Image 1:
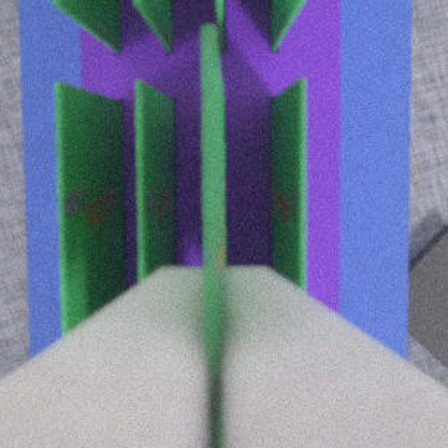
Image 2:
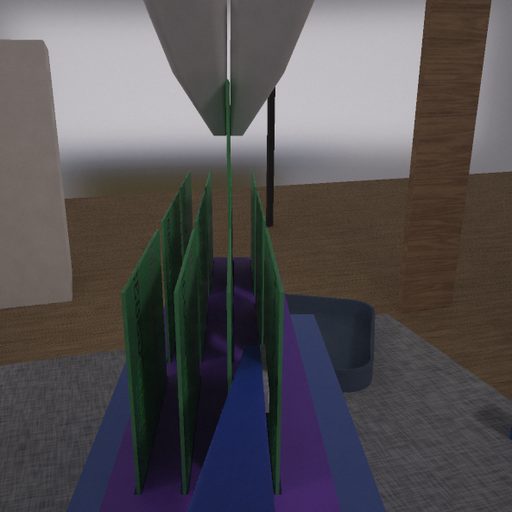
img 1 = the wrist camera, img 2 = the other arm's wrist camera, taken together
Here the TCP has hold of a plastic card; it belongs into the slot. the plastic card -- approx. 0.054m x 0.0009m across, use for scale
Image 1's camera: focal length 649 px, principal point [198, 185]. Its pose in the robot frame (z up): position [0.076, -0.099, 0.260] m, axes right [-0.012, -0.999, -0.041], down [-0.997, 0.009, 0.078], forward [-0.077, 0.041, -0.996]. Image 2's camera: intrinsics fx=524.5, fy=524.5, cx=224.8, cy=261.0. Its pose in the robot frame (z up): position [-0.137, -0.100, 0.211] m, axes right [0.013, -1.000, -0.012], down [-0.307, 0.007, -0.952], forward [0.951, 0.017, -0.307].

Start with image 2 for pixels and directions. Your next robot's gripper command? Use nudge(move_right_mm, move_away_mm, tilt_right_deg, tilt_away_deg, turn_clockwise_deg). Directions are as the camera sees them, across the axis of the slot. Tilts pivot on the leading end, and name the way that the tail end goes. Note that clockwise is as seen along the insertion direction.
nudge(0.0, -0.1, 0, 0, 0)
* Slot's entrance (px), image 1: [223, 225]
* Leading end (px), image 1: [222, 231]
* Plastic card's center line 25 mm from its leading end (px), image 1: [221, 253]
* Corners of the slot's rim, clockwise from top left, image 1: [219, 103], [225, 103], [227, 343], [221, 343]
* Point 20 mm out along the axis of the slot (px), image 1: [222, 239]
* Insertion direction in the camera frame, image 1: [0.04, -0.08, 1.00]
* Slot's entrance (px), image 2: [231, 329]
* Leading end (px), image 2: [231, 307]
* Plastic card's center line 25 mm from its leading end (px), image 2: [230, 247]
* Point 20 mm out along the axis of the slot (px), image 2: [231, 282]
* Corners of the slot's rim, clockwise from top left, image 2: [230, 304], [233, 304], [233, 360], [229, 360]
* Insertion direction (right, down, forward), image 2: [0.01, 0.95, 0.31]
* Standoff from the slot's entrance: 9 mm
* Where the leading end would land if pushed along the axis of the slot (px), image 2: [231, 329]
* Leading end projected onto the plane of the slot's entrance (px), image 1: [223, 224]
